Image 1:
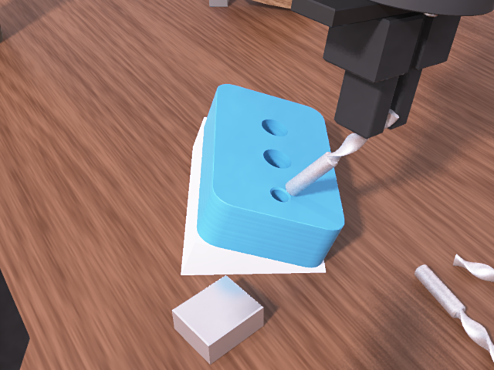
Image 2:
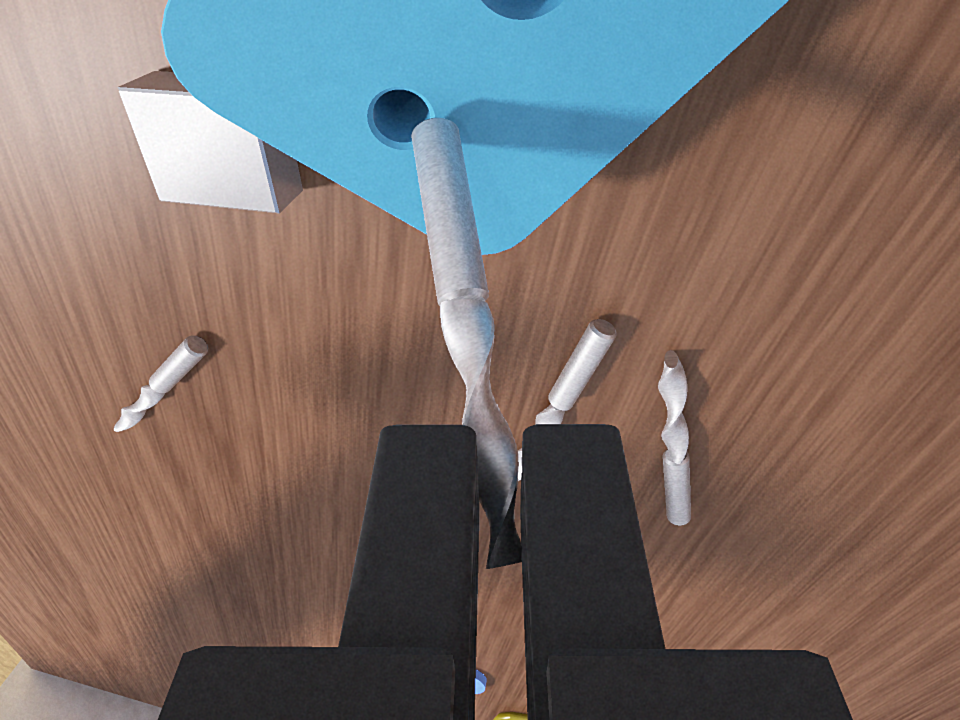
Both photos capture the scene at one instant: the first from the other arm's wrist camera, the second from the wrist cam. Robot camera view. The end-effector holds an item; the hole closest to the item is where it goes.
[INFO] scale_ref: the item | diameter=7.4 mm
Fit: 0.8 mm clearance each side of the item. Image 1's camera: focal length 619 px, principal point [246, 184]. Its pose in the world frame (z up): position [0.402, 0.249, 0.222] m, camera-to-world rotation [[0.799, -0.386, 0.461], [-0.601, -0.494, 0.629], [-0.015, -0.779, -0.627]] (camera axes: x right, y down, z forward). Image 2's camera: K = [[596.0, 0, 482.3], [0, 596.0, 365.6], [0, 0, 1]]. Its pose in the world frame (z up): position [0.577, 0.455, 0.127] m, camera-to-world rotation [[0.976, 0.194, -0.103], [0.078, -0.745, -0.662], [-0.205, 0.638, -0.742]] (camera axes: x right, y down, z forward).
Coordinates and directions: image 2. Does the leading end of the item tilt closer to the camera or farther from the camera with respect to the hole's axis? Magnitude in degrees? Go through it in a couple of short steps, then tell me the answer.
If it were straight, the item would be seen about 32° from end-on
It's seen about 53° from end-on
Its tail end leans 53 - 32 = 21° farther from the camera, so its leading end points closer to the camera
=> Closer, 21°

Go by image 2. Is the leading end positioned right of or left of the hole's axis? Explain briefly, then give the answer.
Leading end at [434, 130], hole at [401, 119]
Gap along the axis ≈ 2.1 mm
Pushed straight in, it lands at [434, 122]
Its miss has a component of 33.2 px right
Scale that way ≈ 6.42 px/mm
Offset = 33.2 / 6.42 = 5.2 mm
=> Right

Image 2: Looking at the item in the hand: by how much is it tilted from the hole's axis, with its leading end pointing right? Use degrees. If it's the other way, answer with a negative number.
-9

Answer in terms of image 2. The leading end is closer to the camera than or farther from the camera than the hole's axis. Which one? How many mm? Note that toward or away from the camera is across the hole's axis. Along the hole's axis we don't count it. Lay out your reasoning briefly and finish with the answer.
Image 2: leading end at [434, 130], hole at [401, 119]
Image 1: leading end at [290, 189], hole at [280, 194]
Let g be the gap along the axis, d the offset away from image 2's camera, and s the offset to the right in image 2
s ≈ 5.2 mm
In image 2 it looks 1.0 mm out along the axis: 0.51 g + 0.86 d - 0.04 s = 1.0
In image 1 it looks 4.1 mm out along the axis: 0.81 g - 0.35 d + 0.46 s = 4.1
Solving: g = 2.2 mm, d = 0.1 mm
=> Farther, 0.1 mm
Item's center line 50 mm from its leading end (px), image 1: [366, 132]
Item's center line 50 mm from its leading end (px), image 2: [488, 447]
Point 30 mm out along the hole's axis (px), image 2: [394, 251]
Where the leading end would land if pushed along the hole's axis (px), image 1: [288, 193]
